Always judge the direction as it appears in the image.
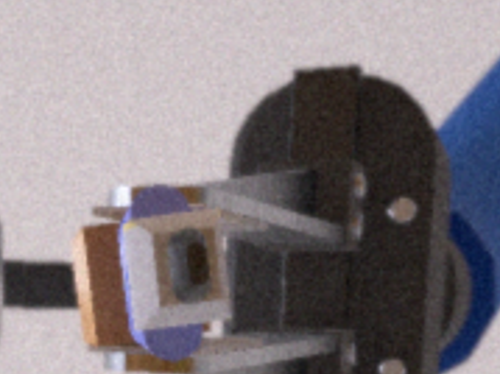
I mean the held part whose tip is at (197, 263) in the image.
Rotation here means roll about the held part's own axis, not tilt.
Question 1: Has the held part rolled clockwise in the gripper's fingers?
No
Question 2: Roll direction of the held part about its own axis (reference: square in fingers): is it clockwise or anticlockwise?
Anticlockwise
